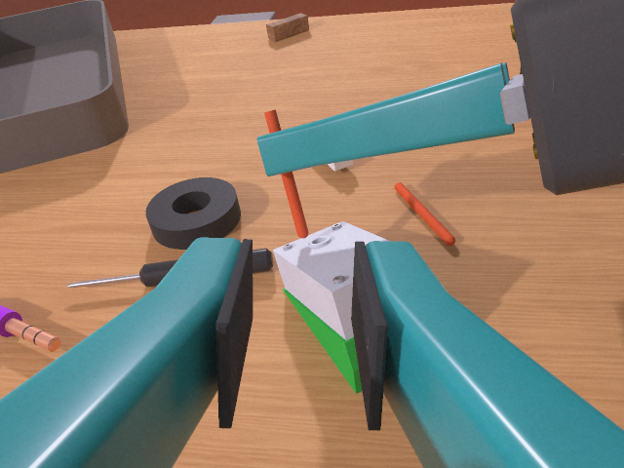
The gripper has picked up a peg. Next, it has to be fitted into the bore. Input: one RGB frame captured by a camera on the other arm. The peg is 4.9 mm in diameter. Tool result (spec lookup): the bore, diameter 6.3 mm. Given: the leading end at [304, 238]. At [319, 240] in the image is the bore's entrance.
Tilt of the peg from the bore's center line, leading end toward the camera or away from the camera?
Toward
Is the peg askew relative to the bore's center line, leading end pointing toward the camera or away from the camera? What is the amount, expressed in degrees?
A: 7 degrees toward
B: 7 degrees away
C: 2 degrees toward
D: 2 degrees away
A
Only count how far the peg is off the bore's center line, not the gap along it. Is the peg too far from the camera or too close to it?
Too far from the camera, by 2.0 mm.
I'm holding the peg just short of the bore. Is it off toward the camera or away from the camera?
It's off away from the camera.
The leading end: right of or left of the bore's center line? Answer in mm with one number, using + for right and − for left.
-5.8
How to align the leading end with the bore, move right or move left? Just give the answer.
Right
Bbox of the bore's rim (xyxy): [312, 237, 326, 243]
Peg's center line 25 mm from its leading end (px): [288, 181]
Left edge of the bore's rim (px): [312, 242]
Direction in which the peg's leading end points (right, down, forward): [0.25, 0.95, 0.19]
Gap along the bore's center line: 2.1 mm
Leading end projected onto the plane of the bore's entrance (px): [305, 242]
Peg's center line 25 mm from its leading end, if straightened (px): [287, 182]
